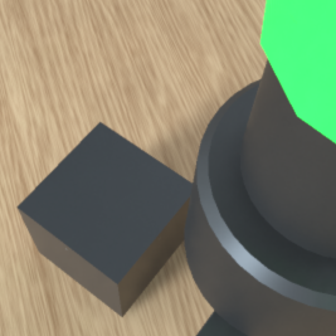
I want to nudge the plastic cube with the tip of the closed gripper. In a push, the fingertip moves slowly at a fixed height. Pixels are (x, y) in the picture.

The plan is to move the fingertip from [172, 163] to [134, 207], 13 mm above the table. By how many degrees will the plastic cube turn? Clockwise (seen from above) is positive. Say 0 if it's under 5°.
0
